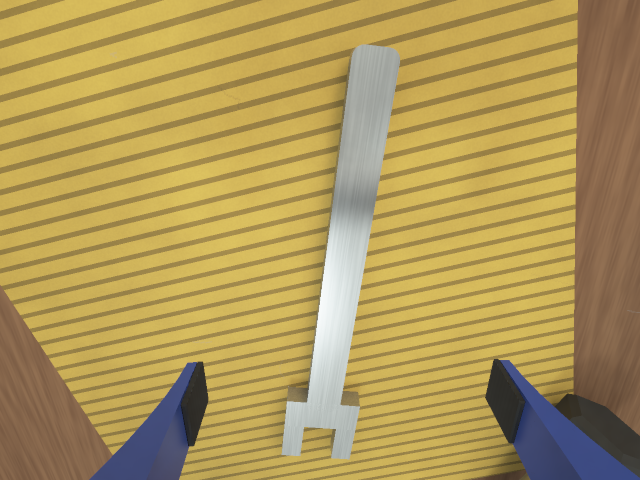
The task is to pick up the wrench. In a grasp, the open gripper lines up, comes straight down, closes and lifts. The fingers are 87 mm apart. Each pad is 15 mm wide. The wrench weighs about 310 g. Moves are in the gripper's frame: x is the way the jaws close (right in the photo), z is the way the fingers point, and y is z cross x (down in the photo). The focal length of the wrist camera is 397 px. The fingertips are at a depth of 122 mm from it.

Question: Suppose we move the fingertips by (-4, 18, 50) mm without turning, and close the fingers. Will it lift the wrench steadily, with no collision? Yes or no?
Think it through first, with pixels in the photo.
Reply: Open fingertips: (231, 330) and (428, 329)
Their height above the table: 17 mm
Way in: clear.
Between the pads: nothing. They close 7 mm short of it.
Answer: No

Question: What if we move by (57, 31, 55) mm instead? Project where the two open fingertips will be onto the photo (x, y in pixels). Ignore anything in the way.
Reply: (366, 345) and (551, 344)
